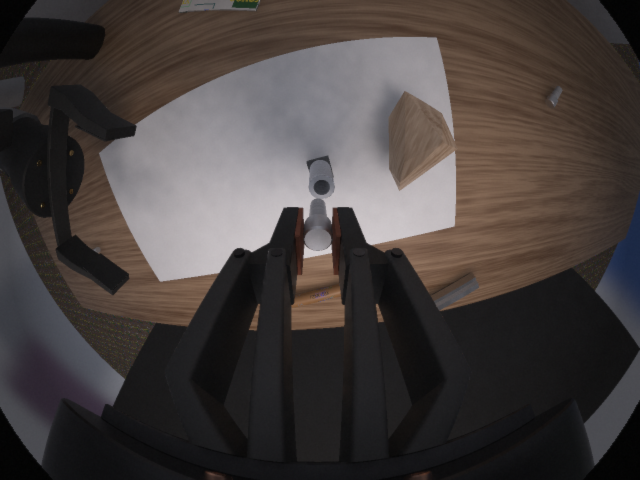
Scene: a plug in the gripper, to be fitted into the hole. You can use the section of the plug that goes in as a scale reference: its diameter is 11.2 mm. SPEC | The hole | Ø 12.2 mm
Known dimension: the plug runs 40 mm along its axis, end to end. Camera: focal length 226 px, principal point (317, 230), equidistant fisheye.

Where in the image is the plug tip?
(317, 205)
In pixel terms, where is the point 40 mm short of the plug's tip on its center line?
(317, 239)
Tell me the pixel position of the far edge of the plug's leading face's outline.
(318, 212)
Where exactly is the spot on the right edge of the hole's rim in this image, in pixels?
(330, 187)
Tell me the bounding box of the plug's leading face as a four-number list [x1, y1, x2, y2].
[310, 198, 325, 212]
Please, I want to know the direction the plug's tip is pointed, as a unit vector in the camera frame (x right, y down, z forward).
[0.00, -0.54, 0.84]
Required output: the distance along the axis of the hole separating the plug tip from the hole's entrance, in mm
21 mm
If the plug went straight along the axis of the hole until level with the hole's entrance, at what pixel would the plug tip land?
(317, 193)
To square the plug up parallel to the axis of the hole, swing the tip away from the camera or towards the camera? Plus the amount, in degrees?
0°
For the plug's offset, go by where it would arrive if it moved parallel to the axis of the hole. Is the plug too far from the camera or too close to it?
Too far from the camera, by 4 mm.
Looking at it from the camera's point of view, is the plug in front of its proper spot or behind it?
behind
